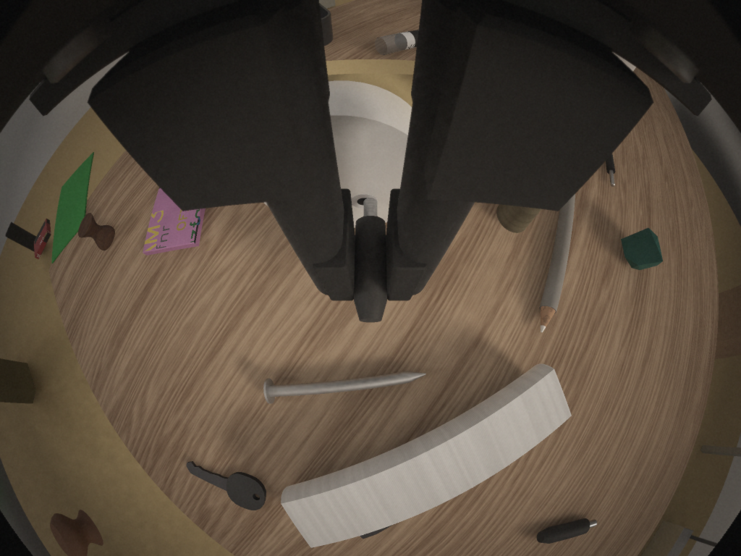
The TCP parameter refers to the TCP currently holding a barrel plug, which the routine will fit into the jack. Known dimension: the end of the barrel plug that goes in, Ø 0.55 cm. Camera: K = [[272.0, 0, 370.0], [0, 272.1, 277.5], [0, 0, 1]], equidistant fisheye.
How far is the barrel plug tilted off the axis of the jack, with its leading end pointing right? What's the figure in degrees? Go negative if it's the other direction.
0
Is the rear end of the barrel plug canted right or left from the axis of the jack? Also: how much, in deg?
0°
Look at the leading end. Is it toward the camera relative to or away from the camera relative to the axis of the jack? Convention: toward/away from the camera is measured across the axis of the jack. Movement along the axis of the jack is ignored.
Toward
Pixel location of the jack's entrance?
x=364, y=201
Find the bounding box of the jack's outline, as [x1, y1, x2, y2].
[357, 197, 371, 205]
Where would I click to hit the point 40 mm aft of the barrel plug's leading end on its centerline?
x=370, y=296
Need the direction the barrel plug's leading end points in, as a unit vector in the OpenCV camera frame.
[0.00, -0.94, 0.33]
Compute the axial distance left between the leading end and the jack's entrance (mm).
2 mm
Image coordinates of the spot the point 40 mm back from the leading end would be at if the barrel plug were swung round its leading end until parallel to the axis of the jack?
x=371, y=298
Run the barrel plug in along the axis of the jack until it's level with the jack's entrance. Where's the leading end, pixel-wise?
x=370, y=196
